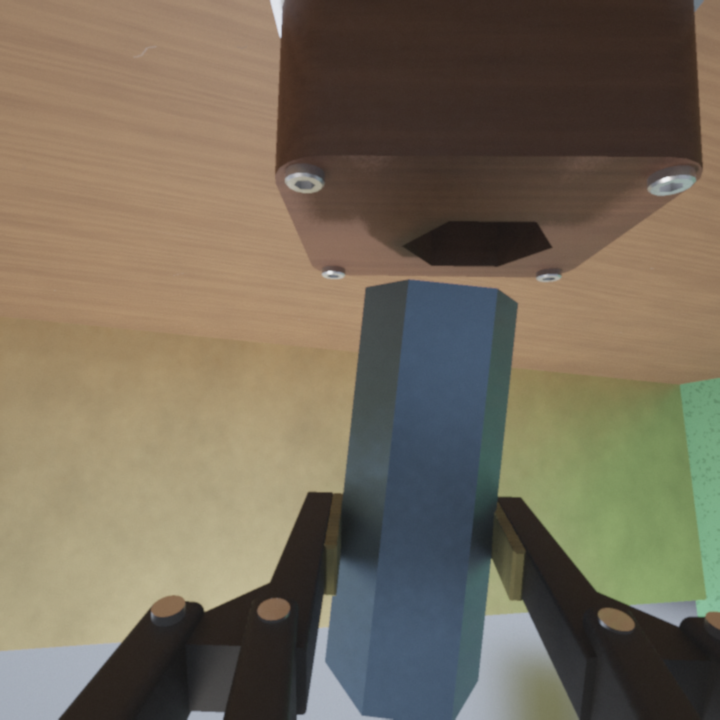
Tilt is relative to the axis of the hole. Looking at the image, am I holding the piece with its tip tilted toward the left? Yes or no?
No
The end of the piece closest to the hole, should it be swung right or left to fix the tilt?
It should be swung left.
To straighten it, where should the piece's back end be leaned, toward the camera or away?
It should be leaned toward the camera.
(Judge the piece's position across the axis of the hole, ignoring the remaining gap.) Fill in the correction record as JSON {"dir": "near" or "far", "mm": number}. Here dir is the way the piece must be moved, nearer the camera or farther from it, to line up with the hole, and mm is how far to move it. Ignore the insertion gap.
{"dir": "far", "mm": 4}
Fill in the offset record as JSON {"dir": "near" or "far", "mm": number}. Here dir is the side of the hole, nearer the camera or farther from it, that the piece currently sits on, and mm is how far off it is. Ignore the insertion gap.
{"dir": "near", "mm": 4}
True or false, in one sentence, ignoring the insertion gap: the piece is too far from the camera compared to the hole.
False, it is not too far from the camera.
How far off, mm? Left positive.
8 mm
